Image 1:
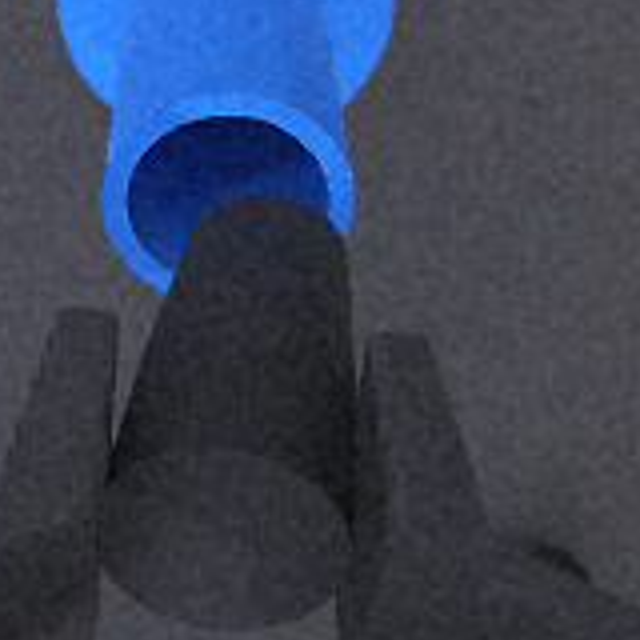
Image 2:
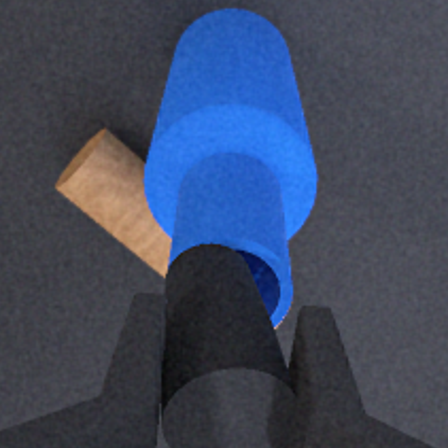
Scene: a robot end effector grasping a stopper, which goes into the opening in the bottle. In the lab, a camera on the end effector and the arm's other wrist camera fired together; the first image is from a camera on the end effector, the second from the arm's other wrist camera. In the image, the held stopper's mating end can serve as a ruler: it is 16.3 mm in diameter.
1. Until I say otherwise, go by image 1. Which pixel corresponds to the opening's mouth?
(227, 204)
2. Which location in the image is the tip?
(267, 262)
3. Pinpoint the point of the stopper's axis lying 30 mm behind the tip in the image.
(225, 515)
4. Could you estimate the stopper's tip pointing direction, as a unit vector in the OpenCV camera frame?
[0.13, -0.50, 0.85]
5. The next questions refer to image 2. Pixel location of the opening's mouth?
(228, 293)
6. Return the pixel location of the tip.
(208, 280)
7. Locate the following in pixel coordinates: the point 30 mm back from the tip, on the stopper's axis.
(228, 407)
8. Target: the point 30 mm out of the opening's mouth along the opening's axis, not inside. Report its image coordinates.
(226, 418)
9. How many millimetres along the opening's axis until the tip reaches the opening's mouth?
3 mm
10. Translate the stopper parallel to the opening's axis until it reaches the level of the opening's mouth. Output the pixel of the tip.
(208, 272)
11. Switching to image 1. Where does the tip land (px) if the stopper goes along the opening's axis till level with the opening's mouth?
(266, 244)
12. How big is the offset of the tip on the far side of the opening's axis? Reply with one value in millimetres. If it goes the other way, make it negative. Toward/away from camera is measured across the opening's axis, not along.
+4
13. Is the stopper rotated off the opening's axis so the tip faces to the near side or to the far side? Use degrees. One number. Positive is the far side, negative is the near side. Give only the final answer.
0
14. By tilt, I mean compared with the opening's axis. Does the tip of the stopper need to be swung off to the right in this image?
No.
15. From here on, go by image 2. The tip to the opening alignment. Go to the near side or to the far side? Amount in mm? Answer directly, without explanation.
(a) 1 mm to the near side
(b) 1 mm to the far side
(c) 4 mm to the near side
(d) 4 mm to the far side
d
